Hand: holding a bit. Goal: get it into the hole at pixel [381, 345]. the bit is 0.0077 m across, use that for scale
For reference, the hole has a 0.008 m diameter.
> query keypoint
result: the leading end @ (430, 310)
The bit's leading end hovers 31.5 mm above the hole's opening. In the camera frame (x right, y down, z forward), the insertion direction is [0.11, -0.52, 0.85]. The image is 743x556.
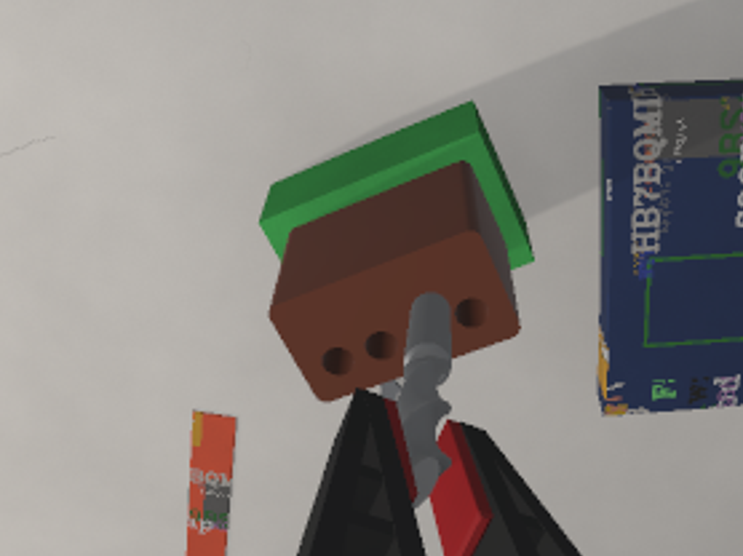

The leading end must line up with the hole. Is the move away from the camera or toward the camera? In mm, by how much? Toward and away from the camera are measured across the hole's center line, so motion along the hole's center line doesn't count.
29 mm away

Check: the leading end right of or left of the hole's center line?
right

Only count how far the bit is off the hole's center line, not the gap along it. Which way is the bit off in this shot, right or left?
It's off to the right.

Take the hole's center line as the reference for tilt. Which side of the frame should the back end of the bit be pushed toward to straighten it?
Right

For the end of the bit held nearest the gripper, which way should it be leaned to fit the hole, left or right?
right

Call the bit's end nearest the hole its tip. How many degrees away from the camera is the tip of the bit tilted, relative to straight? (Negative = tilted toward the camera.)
17°

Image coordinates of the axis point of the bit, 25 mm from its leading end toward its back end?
(428, 347)

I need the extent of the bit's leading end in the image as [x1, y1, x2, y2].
[415, 295, 446, 325]

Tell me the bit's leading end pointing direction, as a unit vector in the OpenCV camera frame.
[0.15, -0.26, 0.95]

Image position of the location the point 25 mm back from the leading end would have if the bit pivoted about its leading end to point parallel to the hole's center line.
(432, 385)

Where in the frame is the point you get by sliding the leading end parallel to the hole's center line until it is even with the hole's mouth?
(429, 237)
